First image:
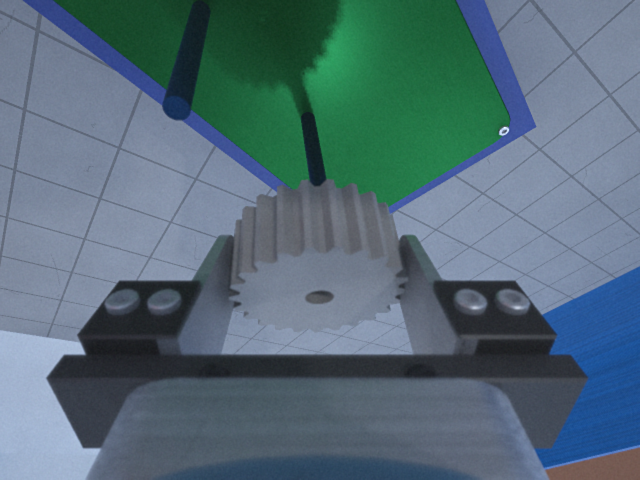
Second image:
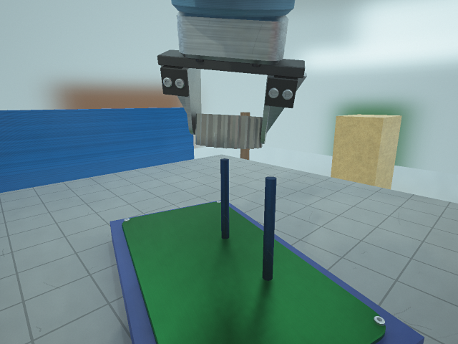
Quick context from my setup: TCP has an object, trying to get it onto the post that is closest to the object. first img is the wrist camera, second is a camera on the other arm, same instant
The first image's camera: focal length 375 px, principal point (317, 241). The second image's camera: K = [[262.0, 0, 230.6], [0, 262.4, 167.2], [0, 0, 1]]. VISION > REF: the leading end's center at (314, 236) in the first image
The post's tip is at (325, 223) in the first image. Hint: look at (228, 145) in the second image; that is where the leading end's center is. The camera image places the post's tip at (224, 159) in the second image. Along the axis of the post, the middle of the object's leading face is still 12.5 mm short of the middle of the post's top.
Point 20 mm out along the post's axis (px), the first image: (333, 269)
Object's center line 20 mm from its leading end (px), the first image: (319, 293)
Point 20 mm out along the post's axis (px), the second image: (224, 133)
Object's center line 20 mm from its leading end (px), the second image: (230, 117)
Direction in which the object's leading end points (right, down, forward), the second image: [-0.05, 0.98, 0.17]
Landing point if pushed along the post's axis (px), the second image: (228, 161)
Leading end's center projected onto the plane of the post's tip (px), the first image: (310, 207)

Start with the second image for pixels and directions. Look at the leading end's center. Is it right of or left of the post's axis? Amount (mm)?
Right, 3 mm

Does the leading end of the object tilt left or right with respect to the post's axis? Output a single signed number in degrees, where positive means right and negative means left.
-3

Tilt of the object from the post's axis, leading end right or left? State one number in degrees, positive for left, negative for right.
3

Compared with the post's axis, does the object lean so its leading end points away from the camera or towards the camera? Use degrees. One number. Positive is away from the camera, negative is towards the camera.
-4

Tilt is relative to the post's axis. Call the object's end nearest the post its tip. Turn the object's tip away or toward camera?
away

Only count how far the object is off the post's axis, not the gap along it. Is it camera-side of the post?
Yes.

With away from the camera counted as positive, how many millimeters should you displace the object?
9 mm

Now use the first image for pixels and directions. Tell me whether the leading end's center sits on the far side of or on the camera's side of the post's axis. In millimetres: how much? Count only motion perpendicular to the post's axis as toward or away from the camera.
Camera's side, 9 mm
